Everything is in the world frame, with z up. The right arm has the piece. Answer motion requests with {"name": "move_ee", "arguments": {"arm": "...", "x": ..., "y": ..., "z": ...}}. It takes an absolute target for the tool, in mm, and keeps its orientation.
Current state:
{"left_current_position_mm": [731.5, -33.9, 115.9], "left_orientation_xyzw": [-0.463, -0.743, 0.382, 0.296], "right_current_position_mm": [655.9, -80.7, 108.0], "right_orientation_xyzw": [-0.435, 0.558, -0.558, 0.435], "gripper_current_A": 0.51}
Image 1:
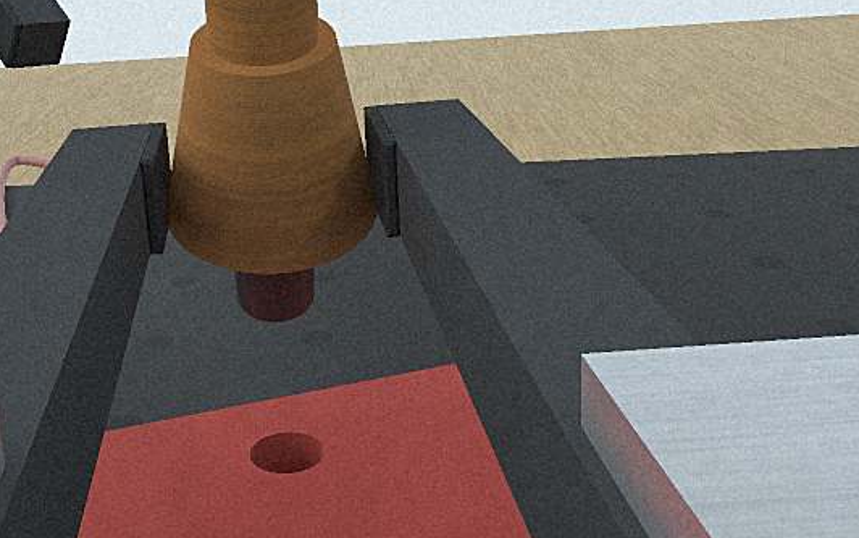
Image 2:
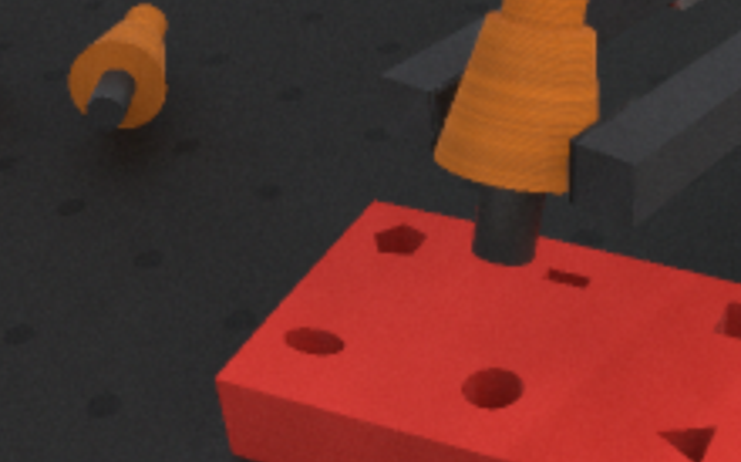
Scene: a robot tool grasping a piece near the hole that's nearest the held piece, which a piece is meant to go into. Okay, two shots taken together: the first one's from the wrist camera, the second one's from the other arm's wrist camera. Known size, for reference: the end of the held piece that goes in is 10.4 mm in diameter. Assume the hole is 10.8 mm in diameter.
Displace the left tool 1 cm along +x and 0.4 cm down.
{"name": "move_ee", "arguments": {"arm": "left", "x": 741.5, "y": -33.9, "z": 111.9}}
